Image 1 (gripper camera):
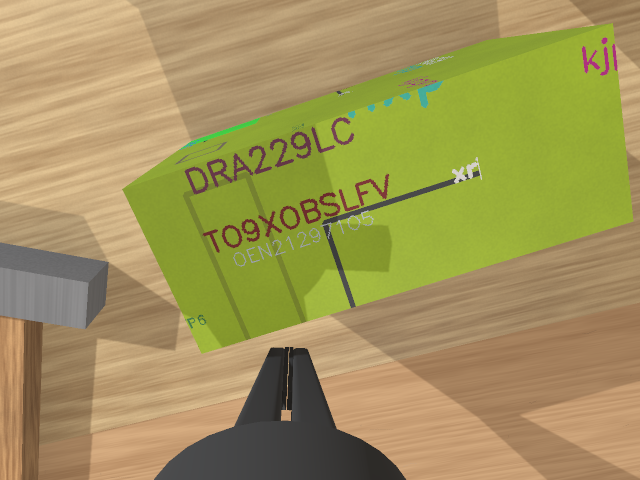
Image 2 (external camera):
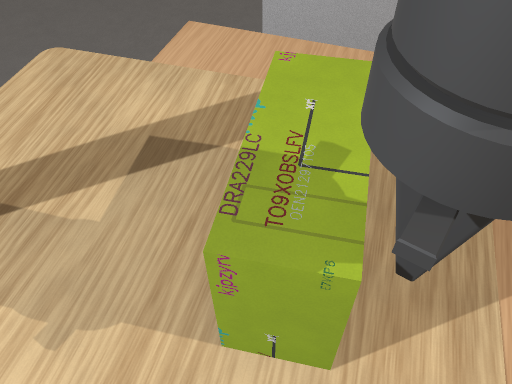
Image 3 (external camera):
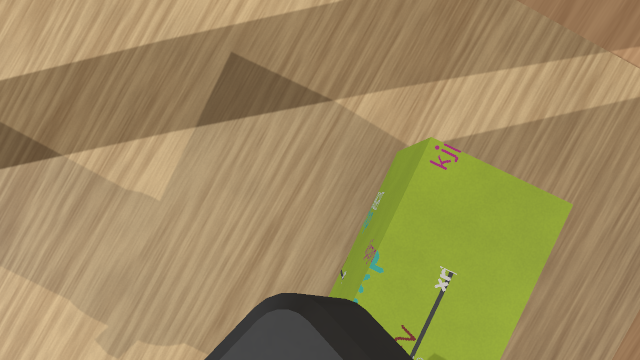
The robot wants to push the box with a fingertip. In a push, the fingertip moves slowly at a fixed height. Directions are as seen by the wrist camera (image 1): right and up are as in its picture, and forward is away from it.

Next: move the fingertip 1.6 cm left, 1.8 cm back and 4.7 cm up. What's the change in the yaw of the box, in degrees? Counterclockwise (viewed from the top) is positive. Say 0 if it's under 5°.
-25

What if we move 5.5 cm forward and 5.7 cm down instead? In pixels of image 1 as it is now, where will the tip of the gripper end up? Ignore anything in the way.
[296, 447]

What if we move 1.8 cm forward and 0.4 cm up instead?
[291, 335]
